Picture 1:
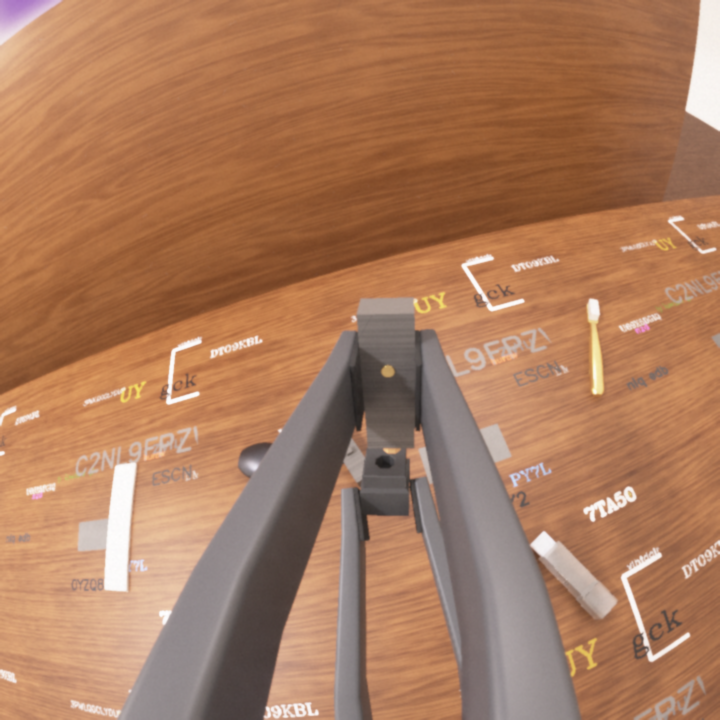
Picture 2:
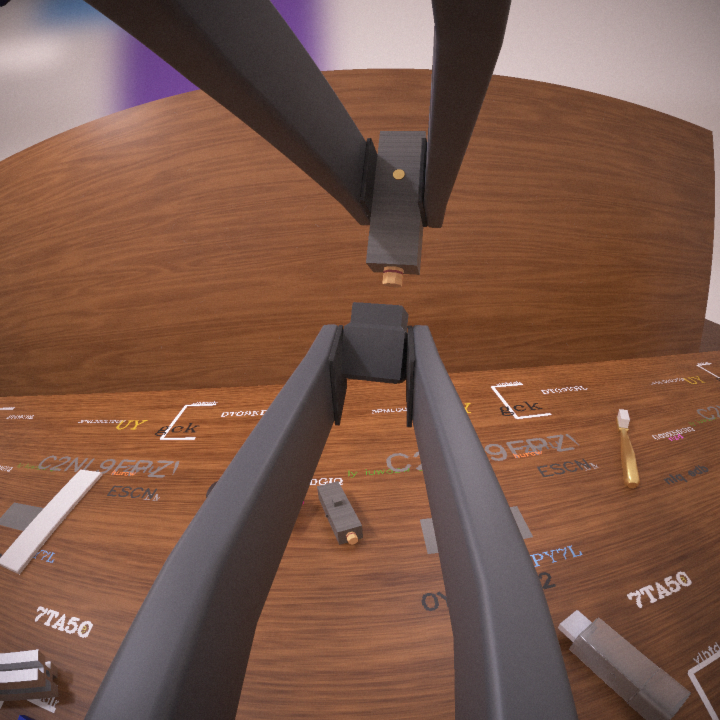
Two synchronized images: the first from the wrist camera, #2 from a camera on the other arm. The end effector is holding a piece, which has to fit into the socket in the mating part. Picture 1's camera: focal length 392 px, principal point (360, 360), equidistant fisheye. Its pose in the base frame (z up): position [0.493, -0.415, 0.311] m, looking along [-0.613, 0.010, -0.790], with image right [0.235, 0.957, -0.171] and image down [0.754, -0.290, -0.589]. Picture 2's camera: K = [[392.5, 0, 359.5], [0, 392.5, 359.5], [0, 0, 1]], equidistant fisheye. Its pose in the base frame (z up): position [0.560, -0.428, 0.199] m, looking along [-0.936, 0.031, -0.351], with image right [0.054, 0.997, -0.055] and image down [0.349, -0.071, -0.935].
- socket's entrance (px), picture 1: (385, 461)
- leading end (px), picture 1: (392, 448)
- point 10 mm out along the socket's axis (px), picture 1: (384, 442)
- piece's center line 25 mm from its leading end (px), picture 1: (390, 393)
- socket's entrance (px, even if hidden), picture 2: (382, 307)
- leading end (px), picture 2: (392, 285)
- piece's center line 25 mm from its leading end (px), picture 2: (398, 215)
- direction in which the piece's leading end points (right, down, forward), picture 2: [-0.10, 0.99, -0.01]
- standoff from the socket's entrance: 8 mm
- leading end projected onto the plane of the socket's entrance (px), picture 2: (390, 308)
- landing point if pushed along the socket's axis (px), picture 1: (392, 462)
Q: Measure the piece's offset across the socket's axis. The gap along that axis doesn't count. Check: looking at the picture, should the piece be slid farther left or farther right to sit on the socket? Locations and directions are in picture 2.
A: Farther left
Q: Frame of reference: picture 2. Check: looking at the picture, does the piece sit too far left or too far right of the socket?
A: Too far right
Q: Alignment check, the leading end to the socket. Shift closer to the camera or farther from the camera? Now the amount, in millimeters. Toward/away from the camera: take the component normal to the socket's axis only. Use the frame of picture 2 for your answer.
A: 1 mm farther
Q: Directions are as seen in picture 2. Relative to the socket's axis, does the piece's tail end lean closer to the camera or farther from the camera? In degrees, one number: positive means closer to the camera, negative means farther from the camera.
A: 0
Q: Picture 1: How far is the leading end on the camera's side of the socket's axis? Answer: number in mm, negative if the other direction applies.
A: 1
